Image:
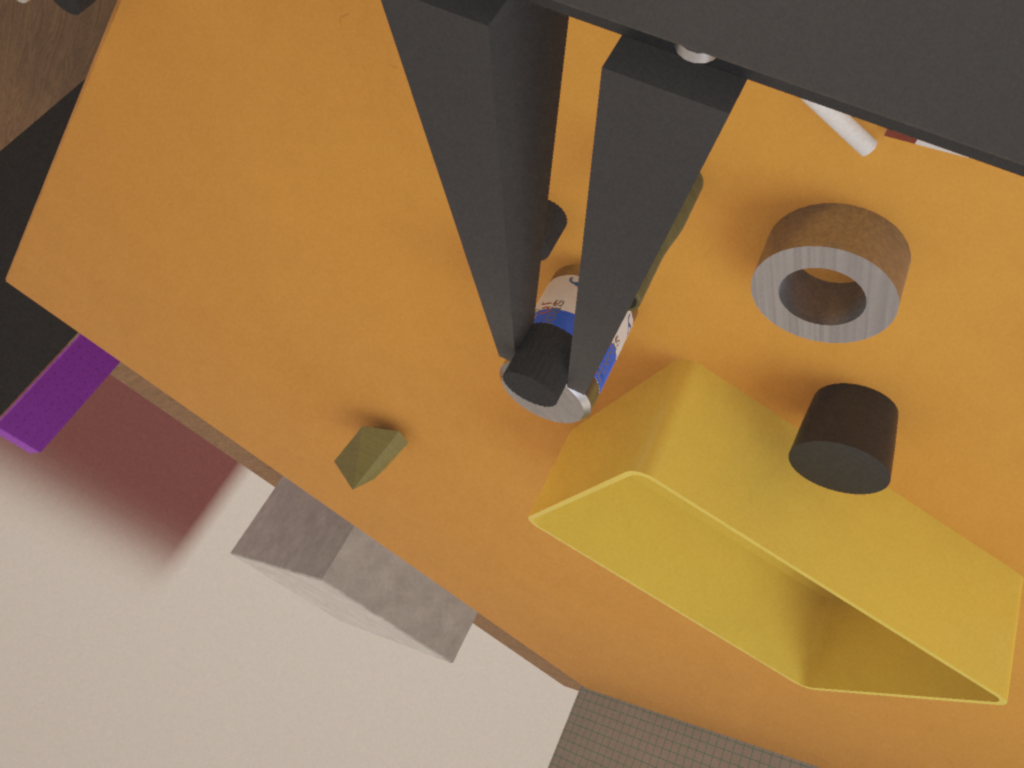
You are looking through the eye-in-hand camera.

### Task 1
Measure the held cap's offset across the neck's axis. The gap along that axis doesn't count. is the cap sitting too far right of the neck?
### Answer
no
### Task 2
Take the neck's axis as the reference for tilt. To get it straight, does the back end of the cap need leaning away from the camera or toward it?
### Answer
Toward the camera
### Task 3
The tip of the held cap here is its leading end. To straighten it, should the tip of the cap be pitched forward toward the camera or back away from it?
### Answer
The tip should be pitched back away from the camera.
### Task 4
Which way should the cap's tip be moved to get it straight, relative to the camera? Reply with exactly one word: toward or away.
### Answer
away
